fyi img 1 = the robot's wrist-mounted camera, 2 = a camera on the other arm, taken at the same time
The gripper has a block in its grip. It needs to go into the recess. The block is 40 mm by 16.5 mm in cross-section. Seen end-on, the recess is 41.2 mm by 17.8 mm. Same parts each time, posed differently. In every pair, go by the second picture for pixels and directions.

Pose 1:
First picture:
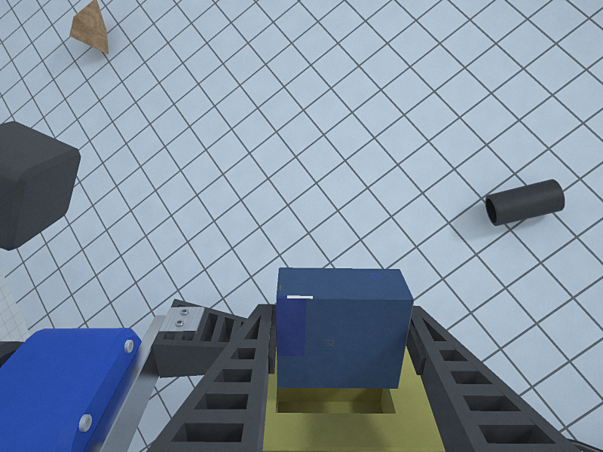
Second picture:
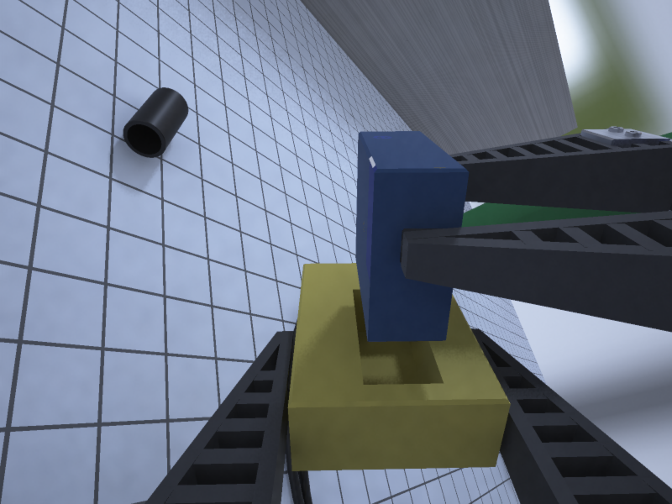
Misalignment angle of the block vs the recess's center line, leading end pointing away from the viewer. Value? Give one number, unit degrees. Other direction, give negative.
0

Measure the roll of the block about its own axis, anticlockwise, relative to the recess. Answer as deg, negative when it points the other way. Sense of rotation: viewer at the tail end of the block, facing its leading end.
0

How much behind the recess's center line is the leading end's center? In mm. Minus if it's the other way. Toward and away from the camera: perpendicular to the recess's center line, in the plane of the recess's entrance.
0.0
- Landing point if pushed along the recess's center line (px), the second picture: (390,328)

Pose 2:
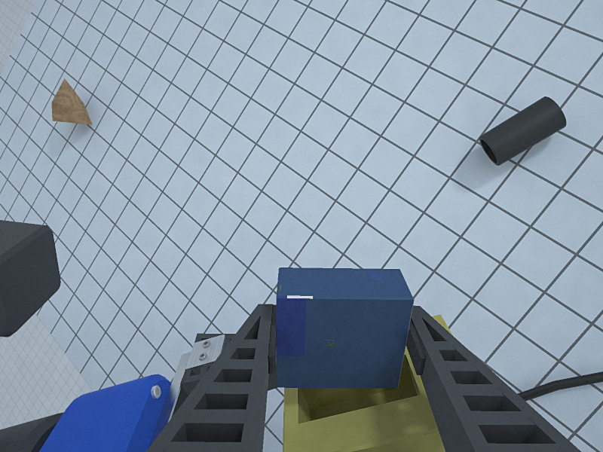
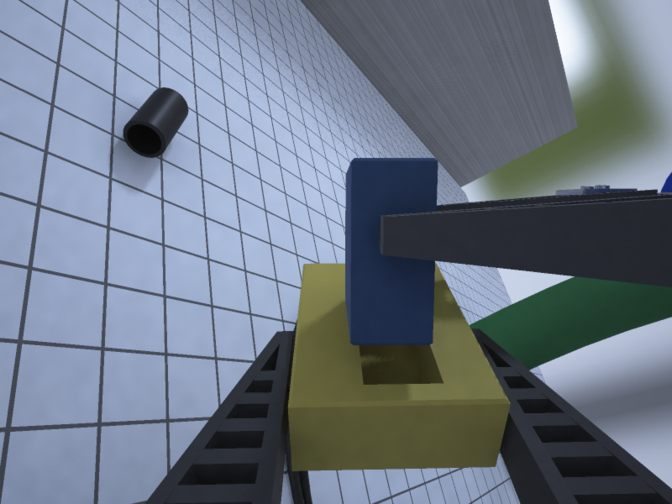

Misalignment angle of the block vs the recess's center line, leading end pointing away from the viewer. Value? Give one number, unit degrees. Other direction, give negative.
-19

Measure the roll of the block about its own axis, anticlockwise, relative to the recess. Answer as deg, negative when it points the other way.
-1

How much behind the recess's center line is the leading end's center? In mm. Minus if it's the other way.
-5.2
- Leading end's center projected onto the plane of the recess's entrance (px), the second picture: (379,339)

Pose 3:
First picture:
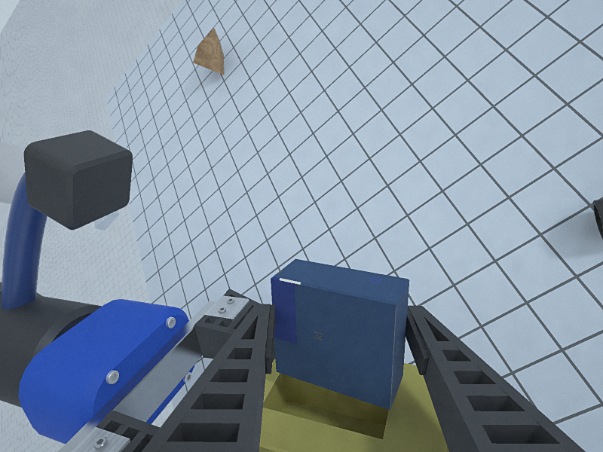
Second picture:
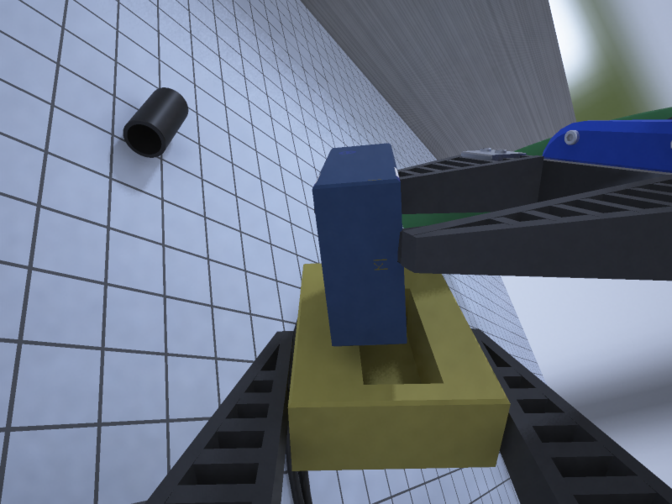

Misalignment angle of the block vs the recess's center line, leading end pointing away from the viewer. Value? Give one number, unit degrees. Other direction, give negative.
-1

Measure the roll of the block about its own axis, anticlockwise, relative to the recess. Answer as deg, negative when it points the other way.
-6

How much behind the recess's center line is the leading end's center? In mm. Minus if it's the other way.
2.3
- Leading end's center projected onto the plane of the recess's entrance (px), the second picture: (368,321)

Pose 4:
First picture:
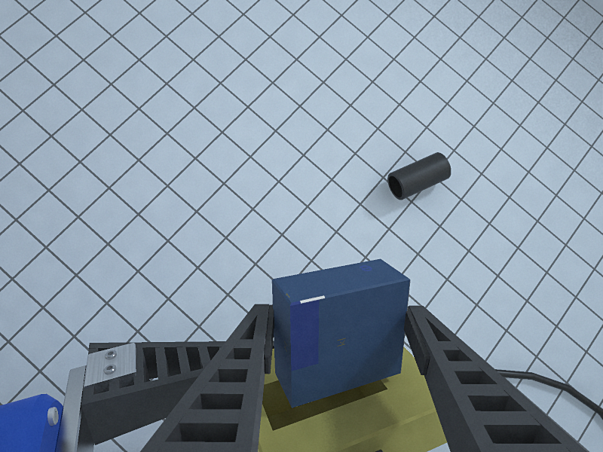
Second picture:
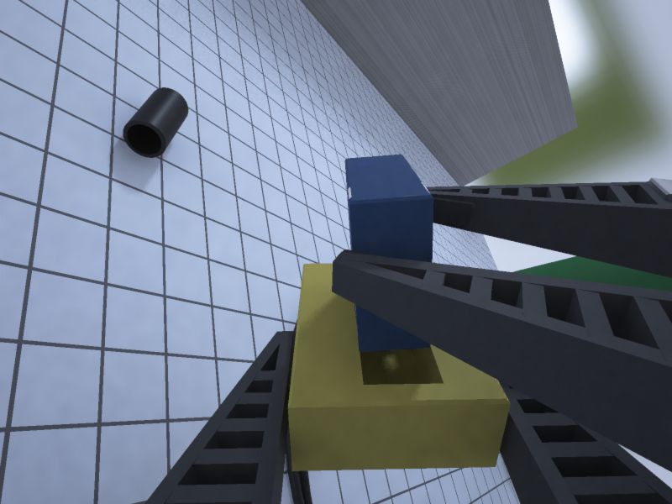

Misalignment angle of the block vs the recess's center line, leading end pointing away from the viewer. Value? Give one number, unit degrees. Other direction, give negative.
0

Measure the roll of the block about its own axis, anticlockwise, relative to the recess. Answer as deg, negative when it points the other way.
-1

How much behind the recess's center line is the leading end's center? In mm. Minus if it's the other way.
6.2
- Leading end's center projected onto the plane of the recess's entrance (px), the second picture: (384,314)

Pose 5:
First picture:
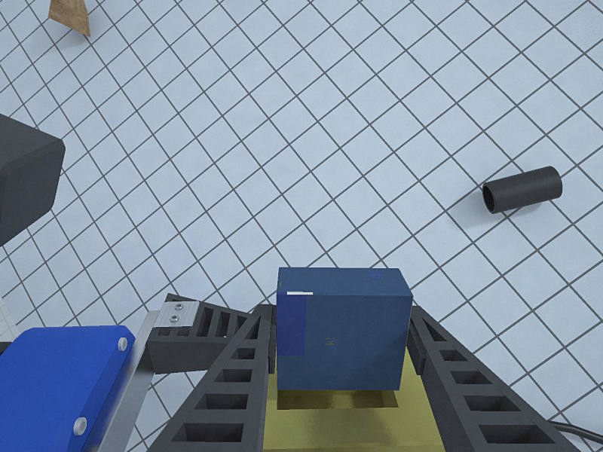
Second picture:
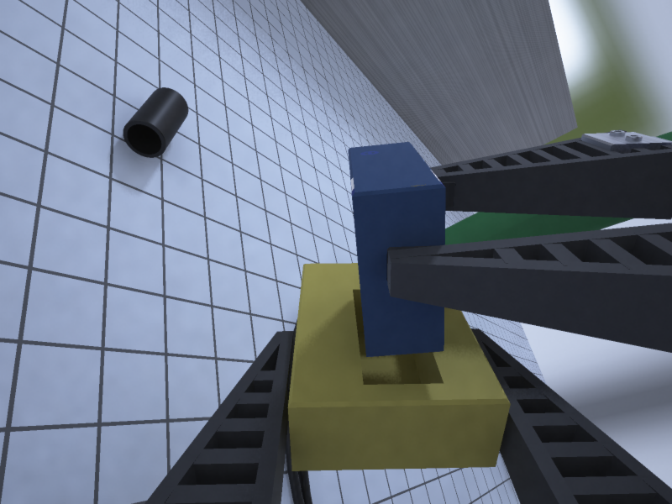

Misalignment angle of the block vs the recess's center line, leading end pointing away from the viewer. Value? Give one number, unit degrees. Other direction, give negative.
1

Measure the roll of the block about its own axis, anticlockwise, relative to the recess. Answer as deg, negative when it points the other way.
-2

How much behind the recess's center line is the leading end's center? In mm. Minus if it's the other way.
-0.1
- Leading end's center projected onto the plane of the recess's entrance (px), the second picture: (392,329)

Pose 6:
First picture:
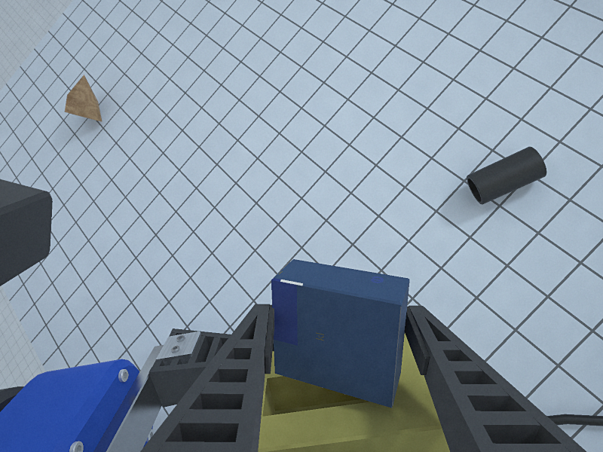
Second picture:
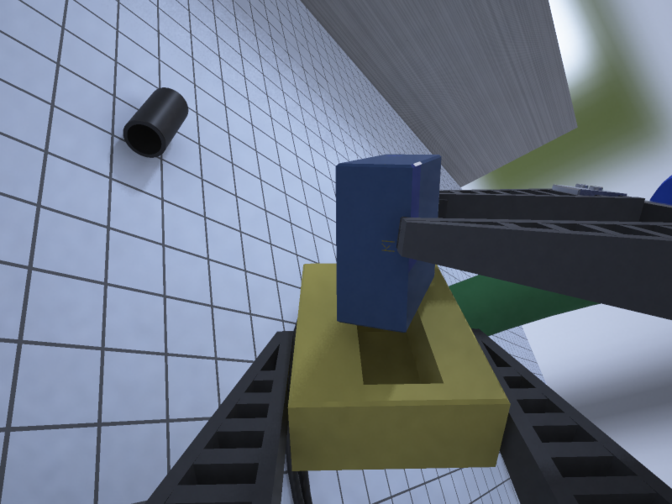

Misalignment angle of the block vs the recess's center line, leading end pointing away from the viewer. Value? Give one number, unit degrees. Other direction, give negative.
-9

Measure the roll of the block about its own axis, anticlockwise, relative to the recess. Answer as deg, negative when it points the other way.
-23

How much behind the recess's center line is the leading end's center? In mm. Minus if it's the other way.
6.3
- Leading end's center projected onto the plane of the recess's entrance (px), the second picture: (390,315)
